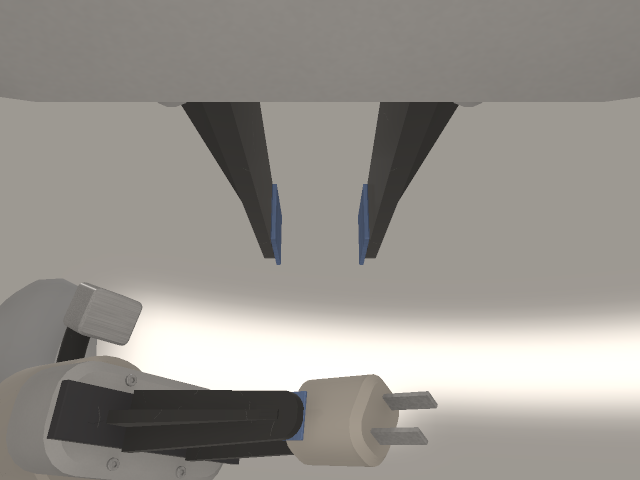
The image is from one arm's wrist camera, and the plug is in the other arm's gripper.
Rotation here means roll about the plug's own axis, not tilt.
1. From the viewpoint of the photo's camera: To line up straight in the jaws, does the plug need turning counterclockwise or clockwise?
Counterclockwise
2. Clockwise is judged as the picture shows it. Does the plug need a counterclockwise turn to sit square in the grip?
Yes
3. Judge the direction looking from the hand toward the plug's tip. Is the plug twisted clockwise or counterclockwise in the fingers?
Counterclockwise
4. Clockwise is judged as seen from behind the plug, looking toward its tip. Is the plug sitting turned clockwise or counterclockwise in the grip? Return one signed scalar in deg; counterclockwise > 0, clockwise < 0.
28
